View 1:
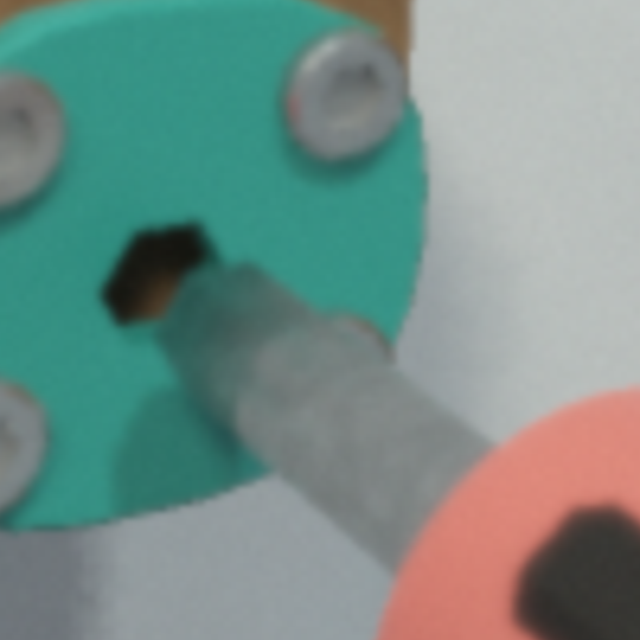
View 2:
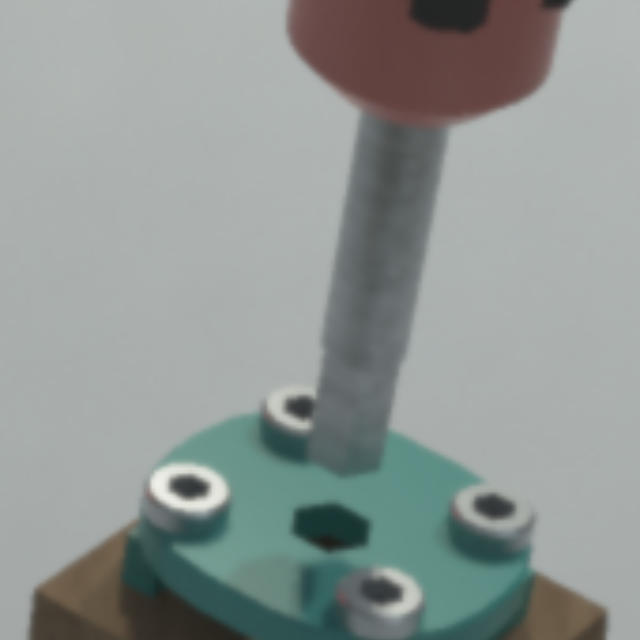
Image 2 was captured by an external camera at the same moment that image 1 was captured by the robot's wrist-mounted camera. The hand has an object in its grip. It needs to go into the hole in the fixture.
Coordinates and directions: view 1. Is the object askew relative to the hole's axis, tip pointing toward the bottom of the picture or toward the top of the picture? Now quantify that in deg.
3.0° up

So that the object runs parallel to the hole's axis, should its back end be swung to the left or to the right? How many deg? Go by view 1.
2.0° left

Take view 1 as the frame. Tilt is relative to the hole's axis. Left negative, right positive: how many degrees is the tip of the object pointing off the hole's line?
-2.0°
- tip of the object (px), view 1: (213, 319)
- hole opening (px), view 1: (164, 282)
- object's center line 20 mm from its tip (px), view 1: (402, 474)
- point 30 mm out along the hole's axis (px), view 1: (422, 482)
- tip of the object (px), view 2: (343, 455)
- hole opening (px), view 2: (331, 527)
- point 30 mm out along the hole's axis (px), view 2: (391, 175)
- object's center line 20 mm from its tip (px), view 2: (385, 229)
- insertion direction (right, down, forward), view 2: [-0.13, 0.77, 0.62]
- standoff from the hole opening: 6.4 mm
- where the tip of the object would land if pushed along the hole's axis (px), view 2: (331, 527)
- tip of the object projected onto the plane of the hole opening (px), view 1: (165, 282)
